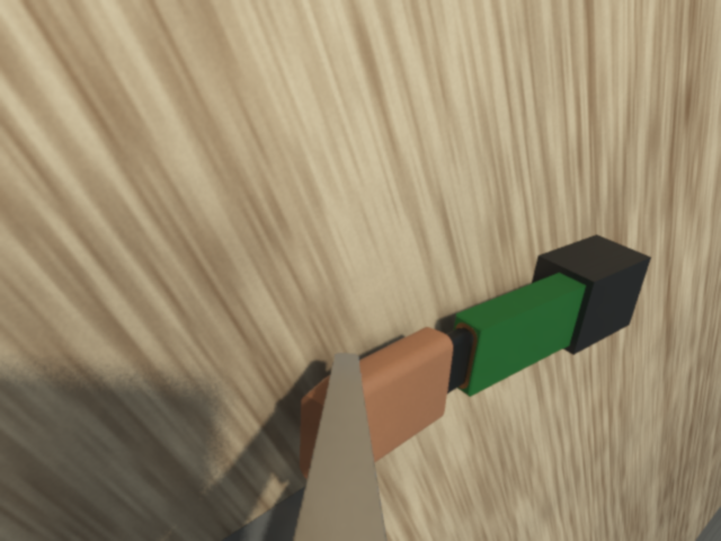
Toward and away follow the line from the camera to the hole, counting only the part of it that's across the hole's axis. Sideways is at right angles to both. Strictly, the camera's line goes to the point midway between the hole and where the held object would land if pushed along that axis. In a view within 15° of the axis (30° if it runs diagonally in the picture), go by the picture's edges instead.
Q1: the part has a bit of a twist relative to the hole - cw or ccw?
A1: ccw
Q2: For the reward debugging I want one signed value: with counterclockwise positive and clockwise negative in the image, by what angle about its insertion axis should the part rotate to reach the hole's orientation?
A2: -4°
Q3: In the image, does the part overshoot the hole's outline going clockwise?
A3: No.
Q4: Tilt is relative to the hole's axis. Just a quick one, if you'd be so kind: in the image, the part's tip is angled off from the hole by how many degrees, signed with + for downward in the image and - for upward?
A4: -4°
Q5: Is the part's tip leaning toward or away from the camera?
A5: It's leaning away from the camera.
